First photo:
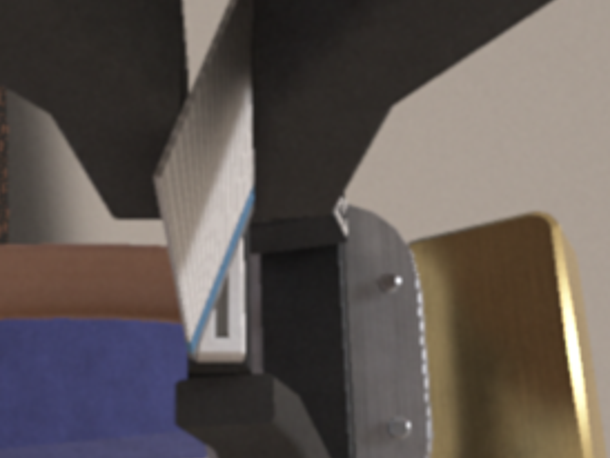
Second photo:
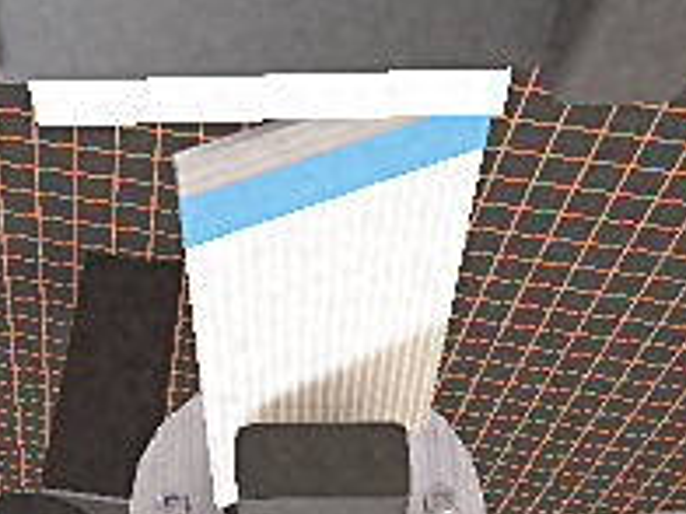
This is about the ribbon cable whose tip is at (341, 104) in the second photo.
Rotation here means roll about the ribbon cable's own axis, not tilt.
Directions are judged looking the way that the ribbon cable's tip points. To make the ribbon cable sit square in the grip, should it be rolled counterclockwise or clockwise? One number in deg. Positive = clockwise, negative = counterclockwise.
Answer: -21
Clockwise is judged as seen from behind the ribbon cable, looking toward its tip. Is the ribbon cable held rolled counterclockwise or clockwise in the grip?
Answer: clockwise
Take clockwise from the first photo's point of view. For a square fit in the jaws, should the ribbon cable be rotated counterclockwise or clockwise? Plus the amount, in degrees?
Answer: 21° counterclockwise
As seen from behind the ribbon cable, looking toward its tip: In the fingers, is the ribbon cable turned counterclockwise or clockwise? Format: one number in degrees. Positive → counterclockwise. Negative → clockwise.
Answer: -21
